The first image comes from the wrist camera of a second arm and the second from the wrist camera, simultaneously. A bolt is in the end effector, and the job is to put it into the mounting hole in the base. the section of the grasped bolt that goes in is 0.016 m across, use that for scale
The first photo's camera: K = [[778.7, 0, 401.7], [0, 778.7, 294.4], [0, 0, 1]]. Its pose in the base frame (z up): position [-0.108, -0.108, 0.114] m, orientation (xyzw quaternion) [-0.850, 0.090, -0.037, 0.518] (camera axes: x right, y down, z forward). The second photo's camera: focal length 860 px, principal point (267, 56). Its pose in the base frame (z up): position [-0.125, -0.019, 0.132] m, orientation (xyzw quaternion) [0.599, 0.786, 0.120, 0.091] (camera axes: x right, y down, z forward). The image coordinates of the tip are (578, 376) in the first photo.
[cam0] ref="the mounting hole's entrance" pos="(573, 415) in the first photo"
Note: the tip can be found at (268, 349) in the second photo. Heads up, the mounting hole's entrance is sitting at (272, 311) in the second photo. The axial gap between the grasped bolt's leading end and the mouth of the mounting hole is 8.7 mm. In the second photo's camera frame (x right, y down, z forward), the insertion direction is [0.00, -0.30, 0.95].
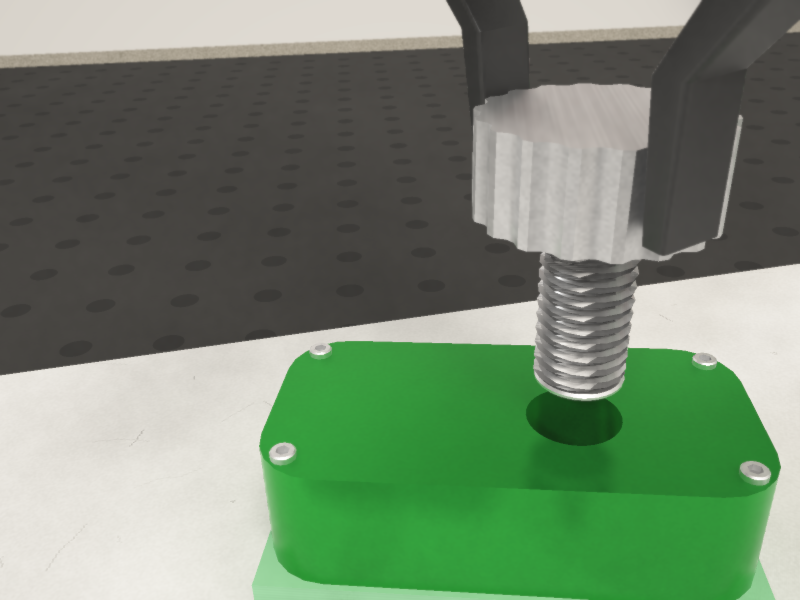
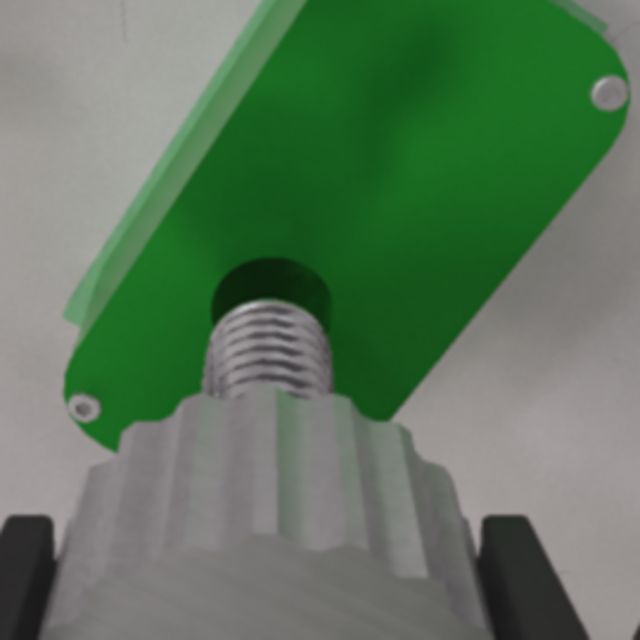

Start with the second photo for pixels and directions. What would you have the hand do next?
It's lined up and straight, so guide it straight in.
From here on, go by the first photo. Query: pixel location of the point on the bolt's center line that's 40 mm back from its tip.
(599, 155)
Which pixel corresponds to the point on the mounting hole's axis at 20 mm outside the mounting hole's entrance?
(582, 319)
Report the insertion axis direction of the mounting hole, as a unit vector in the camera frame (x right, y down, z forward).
[0.03, 0.89, 0.46]
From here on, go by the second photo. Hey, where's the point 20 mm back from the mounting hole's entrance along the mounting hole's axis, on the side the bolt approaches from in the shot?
(272, 411)
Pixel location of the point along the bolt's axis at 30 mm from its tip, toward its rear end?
(267, 546)
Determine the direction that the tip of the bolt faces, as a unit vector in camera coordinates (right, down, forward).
[0.00, -0.30, 0.95]
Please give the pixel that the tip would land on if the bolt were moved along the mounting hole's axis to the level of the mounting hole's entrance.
(268, 310)
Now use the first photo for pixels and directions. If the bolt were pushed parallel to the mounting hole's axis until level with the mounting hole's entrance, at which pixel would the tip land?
(574, 417)
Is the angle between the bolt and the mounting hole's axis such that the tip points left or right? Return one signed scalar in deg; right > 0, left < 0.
0
